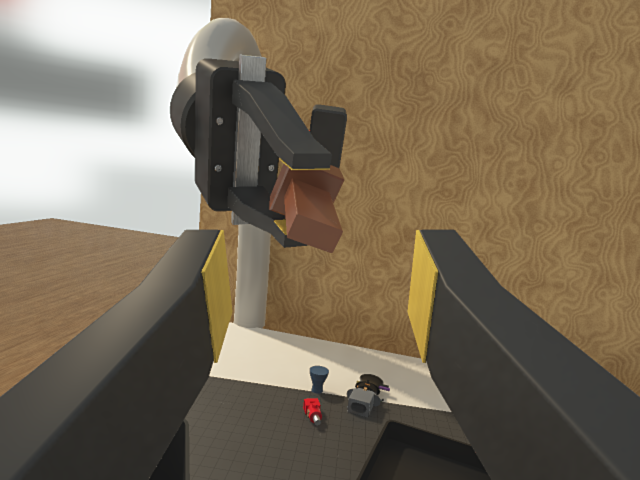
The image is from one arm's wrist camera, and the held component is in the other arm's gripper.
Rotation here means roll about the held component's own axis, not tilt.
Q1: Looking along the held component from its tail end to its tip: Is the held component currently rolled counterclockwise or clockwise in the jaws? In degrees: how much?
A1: 16° counterclockwise

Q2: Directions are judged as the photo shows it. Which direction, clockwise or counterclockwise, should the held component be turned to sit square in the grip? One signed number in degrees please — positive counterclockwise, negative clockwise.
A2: 16

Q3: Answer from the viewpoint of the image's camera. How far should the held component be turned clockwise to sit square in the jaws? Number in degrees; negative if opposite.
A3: -16
